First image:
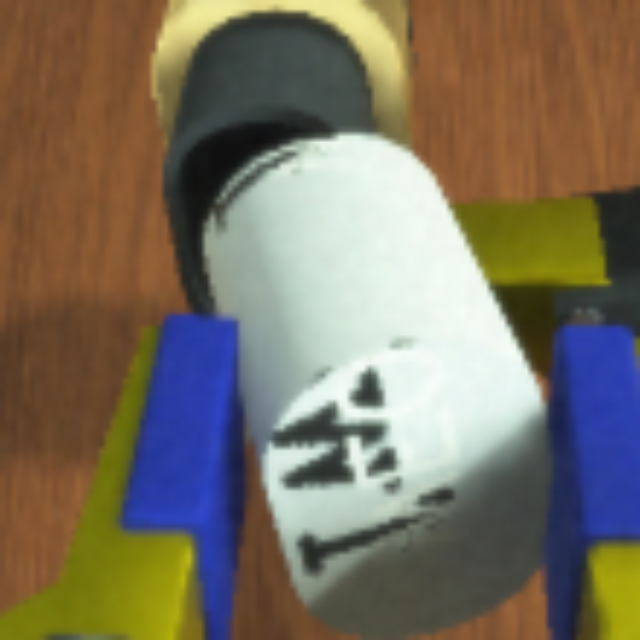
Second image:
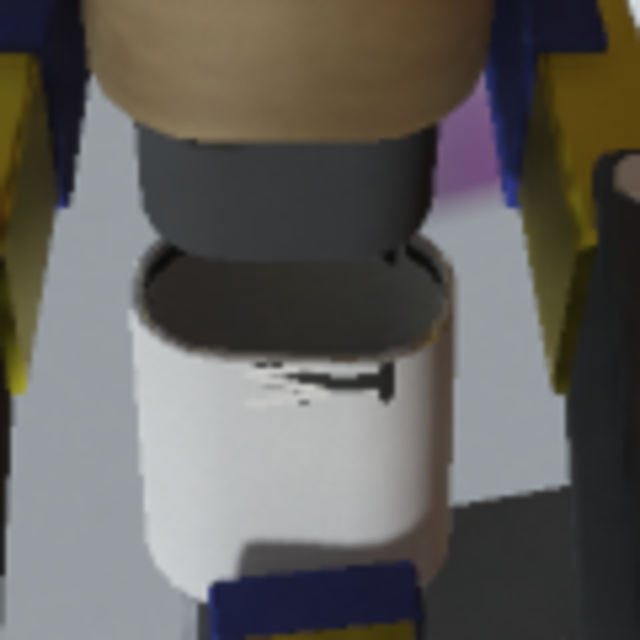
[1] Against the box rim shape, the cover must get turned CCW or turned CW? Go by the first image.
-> CW

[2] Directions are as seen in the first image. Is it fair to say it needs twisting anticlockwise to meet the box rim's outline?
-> No

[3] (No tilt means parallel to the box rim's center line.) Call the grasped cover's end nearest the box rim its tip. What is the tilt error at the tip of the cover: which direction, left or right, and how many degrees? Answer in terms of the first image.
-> Left, 14.7°

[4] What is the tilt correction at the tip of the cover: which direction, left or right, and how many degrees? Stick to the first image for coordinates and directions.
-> Right, 14.7°

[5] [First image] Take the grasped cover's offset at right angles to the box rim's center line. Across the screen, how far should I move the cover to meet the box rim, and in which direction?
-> 7.0 mm to the left

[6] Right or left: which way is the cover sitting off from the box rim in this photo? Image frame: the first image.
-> right

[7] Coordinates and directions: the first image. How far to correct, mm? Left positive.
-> 7.0 mm

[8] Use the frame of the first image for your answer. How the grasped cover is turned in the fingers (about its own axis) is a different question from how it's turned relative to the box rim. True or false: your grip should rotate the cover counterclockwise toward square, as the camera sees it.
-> False
